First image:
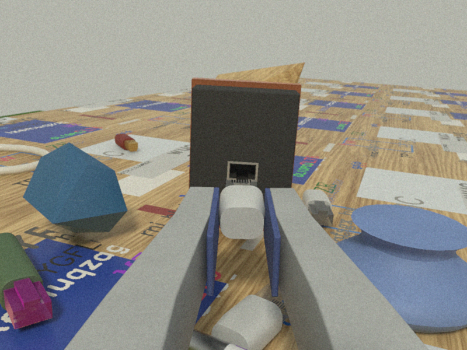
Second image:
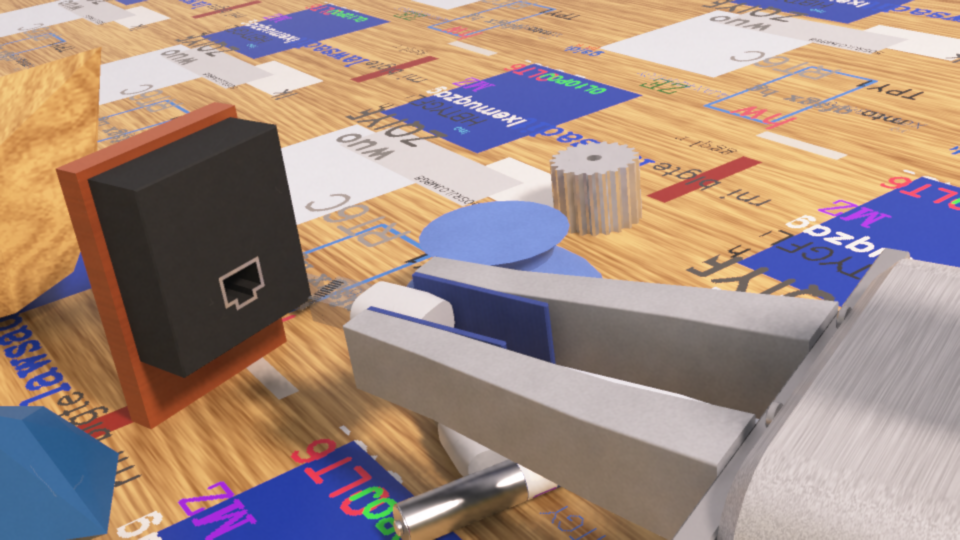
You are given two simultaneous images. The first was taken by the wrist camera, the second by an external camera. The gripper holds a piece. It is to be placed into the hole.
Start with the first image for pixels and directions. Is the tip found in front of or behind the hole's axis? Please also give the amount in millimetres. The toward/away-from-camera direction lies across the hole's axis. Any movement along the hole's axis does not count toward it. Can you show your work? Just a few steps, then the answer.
The first image: tip at (241, 187), hole at (242, 171)
The second image: tip at (325, 298), hole at (242, 282)
Let g be the gap along the axis, d the offset away from the first image's camera, and s the offset to the right in the first image
s ≈ -0.3 mm
In the first image it looks 6.2 mm out along the axis: 0.28 g + 0.96 d = 6.2
In the second image it looks 20.7 mm out along the axis: 0.69 g + 0.46 d + 0.57 s = 20.7
Solving: g = 32.2 mm, d = -2.9 mm
Answer: in front, 2.9 mm
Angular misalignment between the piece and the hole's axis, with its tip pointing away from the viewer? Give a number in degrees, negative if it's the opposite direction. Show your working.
If it were straight, the piece would be seen about 18° from end-on
It's seen about 18° from end-on
Its rear end leans 18 - 18 = 0°
Answer: 0
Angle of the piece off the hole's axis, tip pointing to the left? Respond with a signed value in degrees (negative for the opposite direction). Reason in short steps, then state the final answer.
Tip at (241, 187)
30 mm back along its center line: (241, 216)
If it were straight, that would be at (239, 216)
The difference has a component of 2.2 px to the right
At about 3.09 px/mm, that's 2.2 / 3.09 = 0.7 mm
Its rear end leans asin(0.7 / 30) = 1° that way, so its tip points to the left
Answer: 1
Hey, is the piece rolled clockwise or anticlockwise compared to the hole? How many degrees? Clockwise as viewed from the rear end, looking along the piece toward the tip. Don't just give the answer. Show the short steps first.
Across its tip, its midline runs from (226, 187) to (256, 187)
Matched to the hole, that would run from (226, 186) to (255, 188)
So it's rolled about 2° anticlockwise
Answer: anticlockwise, 2 deg
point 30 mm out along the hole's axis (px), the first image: (241, 192)
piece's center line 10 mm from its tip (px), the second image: (355, 306)
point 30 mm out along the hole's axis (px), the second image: (321, 305)
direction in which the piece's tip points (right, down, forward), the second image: [-0.81, -0.18, 0.56]
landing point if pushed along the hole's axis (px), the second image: (238, 273)
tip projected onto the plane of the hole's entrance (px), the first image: (242, 165)
